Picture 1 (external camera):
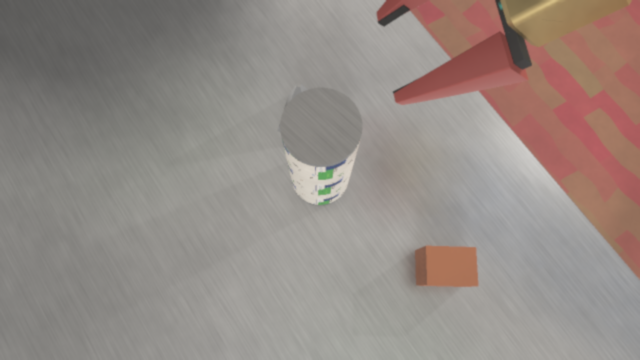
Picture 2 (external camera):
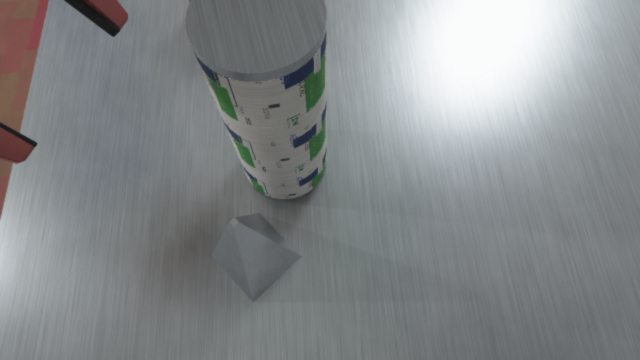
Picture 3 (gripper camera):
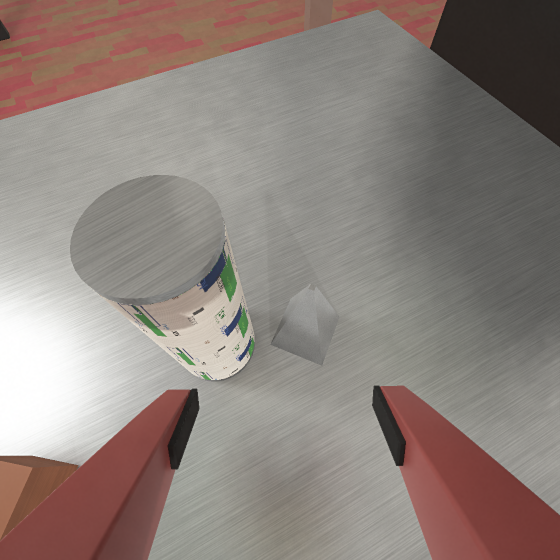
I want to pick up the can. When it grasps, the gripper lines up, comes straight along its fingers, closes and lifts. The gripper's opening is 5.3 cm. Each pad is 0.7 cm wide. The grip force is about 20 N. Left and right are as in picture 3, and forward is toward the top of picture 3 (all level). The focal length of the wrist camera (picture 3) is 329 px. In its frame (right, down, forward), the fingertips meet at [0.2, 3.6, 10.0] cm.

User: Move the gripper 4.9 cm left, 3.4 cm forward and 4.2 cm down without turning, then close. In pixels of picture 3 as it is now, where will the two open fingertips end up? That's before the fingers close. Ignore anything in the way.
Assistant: [124, 336] and [236, 334]

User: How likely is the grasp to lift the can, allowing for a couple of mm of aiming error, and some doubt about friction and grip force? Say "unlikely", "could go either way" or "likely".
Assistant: unlikely

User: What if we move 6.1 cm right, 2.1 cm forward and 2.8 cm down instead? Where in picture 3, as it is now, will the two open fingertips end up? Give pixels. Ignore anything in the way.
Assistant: [369, 354] and [500, 351]

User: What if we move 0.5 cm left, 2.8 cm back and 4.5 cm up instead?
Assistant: [65, 552] and [433, 547]
